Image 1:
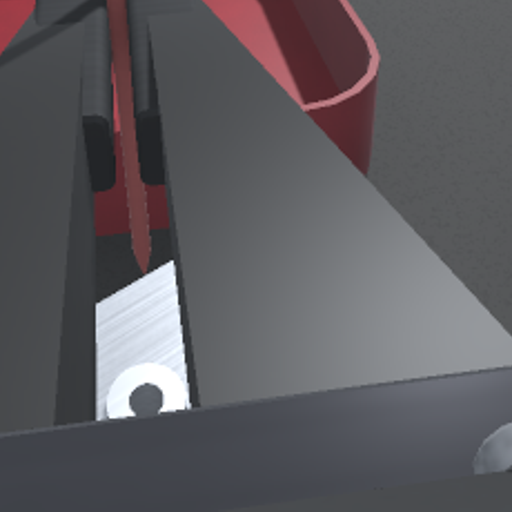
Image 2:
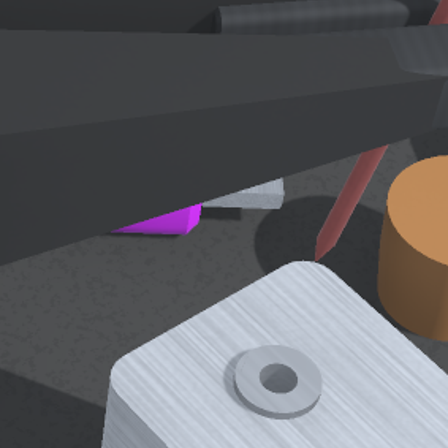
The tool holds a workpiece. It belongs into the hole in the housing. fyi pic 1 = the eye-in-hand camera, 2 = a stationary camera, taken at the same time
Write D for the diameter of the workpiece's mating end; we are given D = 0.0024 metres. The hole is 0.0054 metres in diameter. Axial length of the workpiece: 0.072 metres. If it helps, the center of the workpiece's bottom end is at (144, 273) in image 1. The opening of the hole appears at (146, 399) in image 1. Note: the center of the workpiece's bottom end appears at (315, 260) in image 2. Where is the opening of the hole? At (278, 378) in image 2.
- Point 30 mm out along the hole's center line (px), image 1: (129, 260)
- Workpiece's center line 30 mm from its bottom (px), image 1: (123, 71)
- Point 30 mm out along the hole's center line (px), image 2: (313, 233)
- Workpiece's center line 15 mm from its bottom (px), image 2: (359, 177)
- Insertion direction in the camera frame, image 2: [0.00, 0.64, 0.77]
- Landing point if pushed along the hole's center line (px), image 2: (284, 387)
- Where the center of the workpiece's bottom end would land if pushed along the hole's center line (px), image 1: (157, 395)
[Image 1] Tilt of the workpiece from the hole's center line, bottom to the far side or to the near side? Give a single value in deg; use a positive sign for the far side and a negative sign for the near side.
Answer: -11.6
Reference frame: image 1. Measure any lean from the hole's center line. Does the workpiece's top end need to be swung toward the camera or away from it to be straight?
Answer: The top end needs to be swung toward the camera.
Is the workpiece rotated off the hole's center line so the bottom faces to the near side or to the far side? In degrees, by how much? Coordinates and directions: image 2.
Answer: Near side, 4.9°
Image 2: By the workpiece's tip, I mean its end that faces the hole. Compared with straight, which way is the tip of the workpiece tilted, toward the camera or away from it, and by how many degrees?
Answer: Toward the camera, 4.9°
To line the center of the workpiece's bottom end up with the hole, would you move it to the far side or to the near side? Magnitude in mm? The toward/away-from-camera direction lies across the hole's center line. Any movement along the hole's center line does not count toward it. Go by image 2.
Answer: Far side, 1.4 mm
